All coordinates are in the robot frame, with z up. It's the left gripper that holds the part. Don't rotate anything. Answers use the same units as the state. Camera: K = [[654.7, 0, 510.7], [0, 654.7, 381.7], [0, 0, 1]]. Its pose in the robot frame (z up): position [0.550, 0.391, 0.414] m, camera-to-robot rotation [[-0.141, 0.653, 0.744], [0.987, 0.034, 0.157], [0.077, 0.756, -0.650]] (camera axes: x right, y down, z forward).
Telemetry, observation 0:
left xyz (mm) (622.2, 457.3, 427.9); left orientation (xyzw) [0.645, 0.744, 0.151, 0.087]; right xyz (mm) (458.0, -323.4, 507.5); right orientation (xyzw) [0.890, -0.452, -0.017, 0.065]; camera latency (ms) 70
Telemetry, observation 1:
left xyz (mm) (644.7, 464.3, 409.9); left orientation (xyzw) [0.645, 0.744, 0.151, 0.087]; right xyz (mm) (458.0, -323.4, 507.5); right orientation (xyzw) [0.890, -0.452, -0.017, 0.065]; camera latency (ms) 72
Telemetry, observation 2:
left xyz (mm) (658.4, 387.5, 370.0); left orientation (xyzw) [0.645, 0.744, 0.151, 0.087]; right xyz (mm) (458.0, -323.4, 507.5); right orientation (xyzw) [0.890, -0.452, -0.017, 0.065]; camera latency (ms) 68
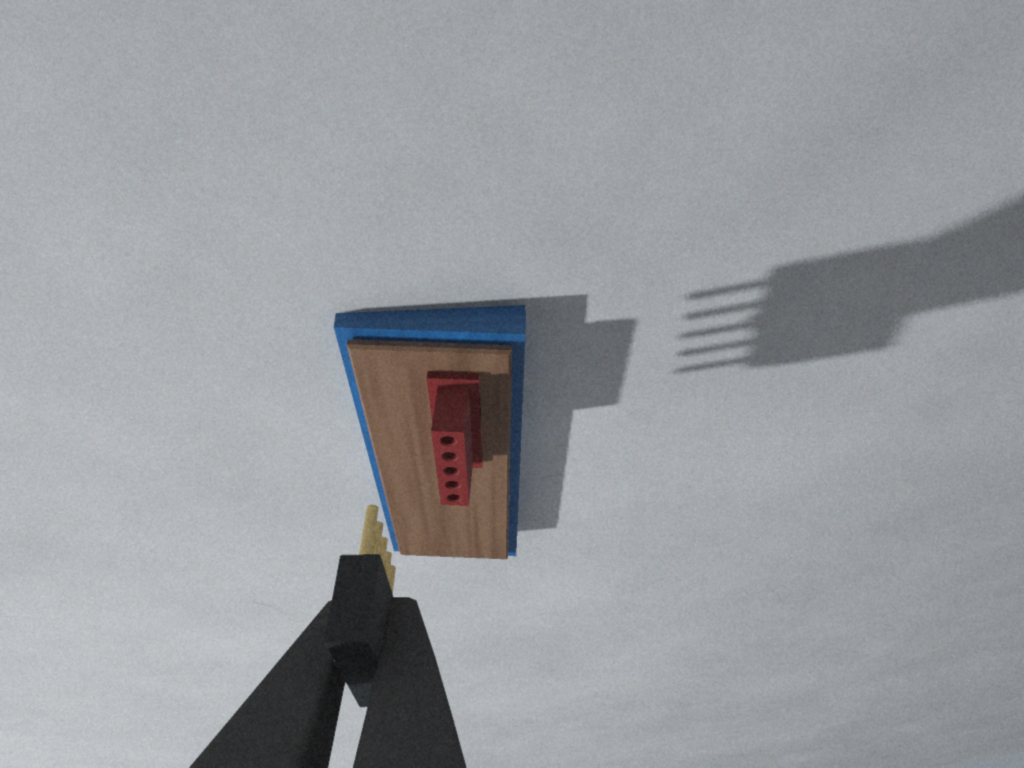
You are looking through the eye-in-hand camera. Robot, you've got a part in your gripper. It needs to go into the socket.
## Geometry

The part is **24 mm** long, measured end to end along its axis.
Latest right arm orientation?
[0.890, -0.452, -0.017, 0.065]
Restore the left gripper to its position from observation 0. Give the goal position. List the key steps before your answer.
Now at (658.4, 387.5, 370.0)
Move by (-36.2, 69.8, 57.9)
x: 658.4 - 36.2 = 622.2
y: 387.5 + 69.8 = 457.3
z: 370.0 + 57.9 = 427.9
Answer: (622.2, 457.3, 427.9)
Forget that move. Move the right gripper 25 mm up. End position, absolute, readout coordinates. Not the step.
(458.0, -323.4, 532.5)
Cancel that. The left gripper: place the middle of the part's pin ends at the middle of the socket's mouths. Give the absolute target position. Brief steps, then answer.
Now at (658.4, 387.5, 370.0)
Move by (2.3, 12.6, -15.8)
x: 658.4 + 2.3 = 660.7
y: 387.5 + 12.6 = 400.1
z: 370.0 - 15.8 = 354.2
Answer: (660.7, 400.1, 354.2)
